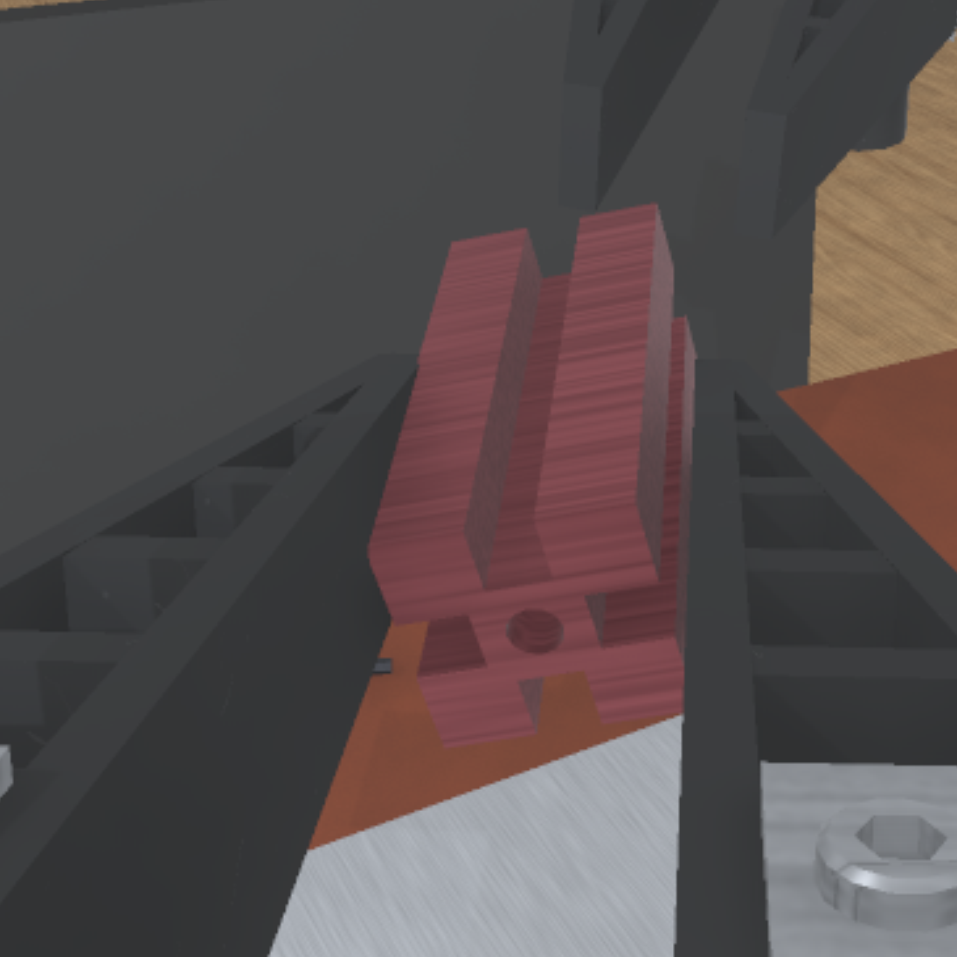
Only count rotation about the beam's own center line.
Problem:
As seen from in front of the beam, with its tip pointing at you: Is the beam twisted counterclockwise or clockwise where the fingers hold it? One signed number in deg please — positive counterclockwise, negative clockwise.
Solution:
-13

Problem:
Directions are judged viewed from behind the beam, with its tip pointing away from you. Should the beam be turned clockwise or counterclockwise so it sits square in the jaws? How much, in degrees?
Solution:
Clockwise, 13 degrees

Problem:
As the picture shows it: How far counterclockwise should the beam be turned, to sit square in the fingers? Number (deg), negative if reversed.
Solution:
-13

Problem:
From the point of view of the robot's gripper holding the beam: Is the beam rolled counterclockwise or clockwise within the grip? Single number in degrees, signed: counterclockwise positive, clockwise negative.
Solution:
13
